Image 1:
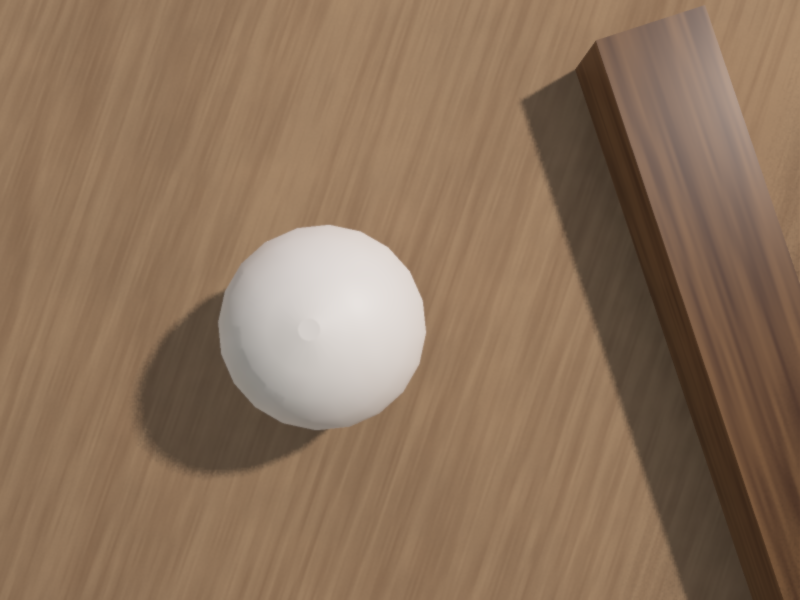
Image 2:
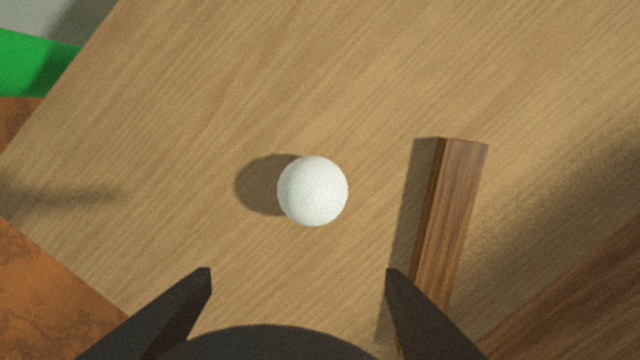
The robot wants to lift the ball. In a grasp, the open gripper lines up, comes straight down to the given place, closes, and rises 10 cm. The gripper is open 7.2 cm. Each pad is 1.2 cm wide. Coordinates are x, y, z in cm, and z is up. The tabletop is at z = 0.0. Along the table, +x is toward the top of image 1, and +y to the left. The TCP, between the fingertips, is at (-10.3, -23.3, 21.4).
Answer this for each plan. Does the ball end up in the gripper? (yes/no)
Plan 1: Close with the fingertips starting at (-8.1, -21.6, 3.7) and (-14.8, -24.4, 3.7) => yes
